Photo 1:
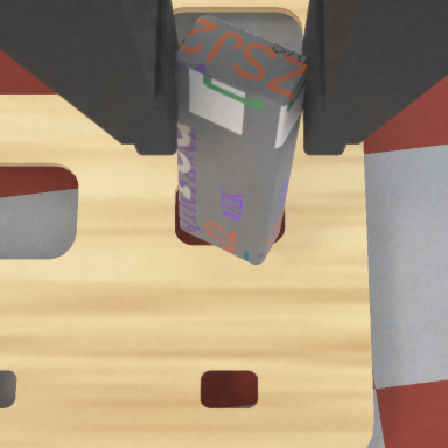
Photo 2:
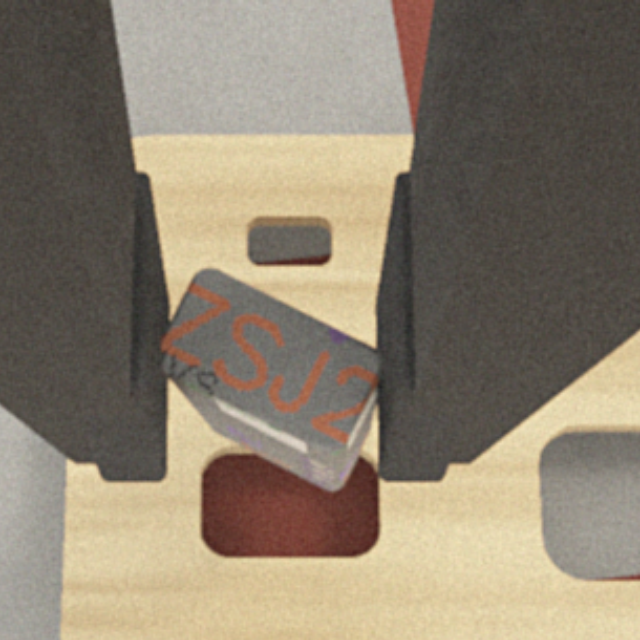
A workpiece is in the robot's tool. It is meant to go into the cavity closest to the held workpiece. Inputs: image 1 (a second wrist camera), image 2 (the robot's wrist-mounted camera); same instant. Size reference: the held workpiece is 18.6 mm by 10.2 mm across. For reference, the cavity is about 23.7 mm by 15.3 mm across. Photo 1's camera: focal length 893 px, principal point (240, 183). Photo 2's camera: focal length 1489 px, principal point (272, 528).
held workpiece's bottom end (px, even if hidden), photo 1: (229, 228)
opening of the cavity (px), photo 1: (229, 210)
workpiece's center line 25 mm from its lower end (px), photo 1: (234, 164)
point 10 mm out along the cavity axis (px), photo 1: (229, 198)
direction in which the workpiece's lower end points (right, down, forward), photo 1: [-0.04, 0.49, 0.87]
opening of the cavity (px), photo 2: (290, 501)
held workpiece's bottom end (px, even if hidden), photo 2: (289, 425)
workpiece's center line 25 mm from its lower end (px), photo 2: (282, 401)
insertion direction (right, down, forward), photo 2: [0.00, 0.27, 0.96]
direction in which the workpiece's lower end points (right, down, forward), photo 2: [0.04, 0.03, 1.00]
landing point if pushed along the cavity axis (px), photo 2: (288, 454)
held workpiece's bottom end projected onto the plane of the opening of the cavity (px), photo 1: (230, 240)

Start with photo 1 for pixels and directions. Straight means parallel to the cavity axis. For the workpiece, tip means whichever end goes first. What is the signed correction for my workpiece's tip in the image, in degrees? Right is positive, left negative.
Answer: 3°

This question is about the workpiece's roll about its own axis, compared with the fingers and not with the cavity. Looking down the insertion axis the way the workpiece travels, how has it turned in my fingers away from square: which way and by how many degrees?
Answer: Clockwise, 27 degrees

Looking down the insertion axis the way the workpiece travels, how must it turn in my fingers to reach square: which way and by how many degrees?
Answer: Counterclockwise, 27 degrees

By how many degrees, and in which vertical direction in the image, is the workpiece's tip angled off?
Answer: 14° down

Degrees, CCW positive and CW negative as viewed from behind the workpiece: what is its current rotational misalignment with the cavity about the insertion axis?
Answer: -27°

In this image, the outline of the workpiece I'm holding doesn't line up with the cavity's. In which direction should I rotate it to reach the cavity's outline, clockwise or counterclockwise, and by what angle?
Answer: Counterclockwise, 27°.

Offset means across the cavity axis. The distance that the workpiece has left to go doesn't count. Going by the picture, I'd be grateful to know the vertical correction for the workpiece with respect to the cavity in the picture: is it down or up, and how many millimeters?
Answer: Up, 6 mm

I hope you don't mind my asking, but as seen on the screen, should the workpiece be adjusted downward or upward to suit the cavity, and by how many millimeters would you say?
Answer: Upward, 6 mm
